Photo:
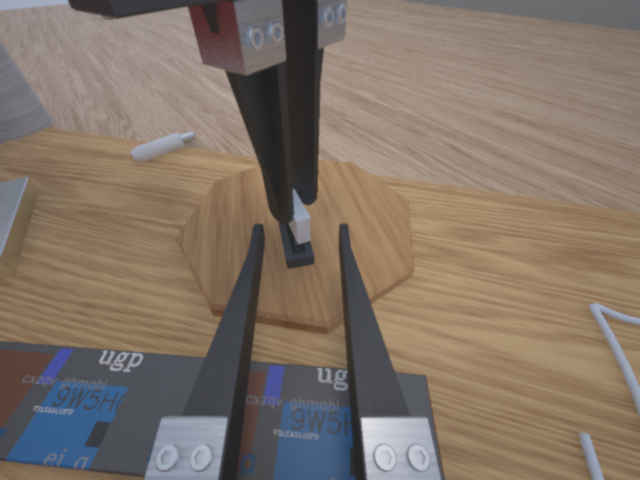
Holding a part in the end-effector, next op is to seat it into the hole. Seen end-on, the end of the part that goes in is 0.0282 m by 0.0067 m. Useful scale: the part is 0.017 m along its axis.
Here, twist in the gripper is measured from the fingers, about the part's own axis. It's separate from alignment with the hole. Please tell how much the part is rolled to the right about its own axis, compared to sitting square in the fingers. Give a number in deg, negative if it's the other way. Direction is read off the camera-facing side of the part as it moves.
-31
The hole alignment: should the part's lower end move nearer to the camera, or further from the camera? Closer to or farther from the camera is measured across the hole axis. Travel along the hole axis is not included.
nearer
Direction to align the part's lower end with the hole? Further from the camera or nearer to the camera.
nearer
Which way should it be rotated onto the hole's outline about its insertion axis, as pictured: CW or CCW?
CW
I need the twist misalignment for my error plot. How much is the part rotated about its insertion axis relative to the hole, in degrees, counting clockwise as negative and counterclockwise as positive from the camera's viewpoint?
9°
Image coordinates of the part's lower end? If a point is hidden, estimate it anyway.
(295, 225)
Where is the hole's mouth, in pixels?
(294, 234)
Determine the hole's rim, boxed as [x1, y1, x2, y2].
[284, 216, 306, 254]
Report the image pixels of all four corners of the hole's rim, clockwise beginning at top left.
(284, 218), (296, 216), (306, 252), (292, 254)
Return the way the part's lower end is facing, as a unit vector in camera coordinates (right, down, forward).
[0.02, 0.69, 0.72]
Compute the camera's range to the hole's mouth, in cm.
16.0 cm
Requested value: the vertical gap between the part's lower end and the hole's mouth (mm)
4.6 mm
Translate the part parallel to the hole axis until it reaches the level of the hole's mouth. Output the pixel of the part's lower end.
(296, 231)
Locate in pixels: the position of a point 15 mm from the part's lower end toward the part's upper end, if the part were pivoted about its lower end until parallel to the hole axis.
(293, 204)
